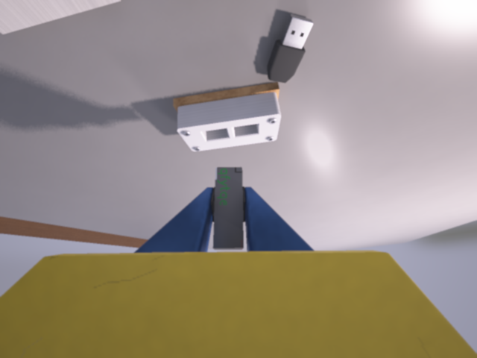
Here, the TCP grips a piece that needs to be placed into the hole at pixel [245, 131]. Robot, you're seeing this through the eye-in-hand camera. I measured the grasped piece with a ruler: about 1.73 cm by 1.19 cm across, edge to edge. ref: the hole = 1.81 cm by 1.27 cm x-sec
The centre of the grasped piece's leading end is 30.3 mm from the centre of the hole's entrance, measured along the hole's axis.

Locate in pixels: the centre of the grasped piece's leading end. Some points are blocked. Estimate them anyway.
[229, 169]
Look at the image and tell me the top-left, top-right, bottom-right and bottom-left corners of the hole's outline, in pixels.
[232, 127], [258, 124], [258, 134], [235, 137]
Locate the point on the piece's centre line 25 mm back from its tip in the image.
[229, 206]
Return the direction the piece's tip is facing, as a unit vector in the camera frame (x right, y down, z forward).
[-0.01, -0.95, 0.31]
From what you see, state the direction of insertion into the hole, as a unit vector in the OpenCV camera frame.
[-0.09, -0.94, 0.32]
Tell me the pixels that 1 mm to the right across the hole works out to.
1.3
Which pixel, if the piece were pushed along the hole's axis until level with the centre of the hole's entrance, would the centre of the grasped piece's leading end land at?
[226, 131]
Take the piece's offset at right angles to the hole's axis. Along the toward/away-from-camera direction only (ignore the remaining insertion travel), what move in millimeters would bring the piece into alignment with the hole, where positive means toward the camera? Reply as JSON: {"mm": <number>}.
{"mm": -2.1}
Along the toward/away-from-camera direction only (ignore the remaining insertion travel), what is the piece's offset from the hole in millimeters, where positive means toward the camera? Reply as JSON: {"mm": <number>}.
{"mm": 2.1}
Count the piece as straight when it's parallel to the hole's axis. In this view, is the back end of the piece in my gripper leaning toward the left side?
Yes
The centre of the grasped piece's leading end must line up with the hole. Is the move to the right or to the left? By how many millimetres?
14.6 mm right
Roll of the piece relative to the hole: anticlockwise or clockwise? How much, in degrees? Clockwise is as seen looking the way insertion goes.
6.0° clockwise
